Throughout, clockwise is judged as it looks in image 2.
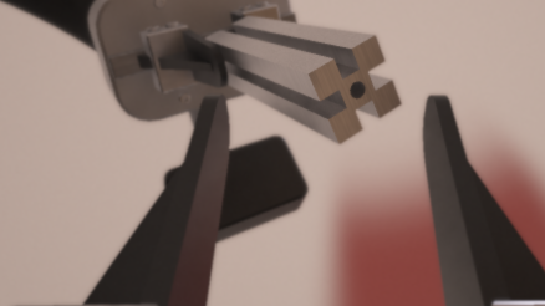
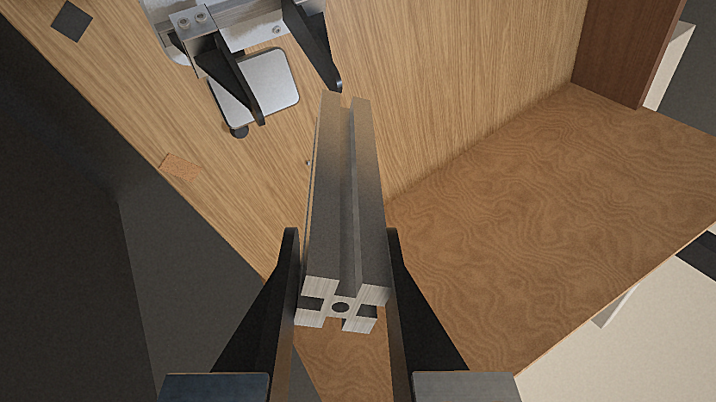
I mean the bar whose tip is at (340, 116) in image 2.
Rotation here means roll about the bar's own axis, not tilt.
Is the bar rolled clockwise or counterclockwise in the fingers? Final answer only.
clockwise
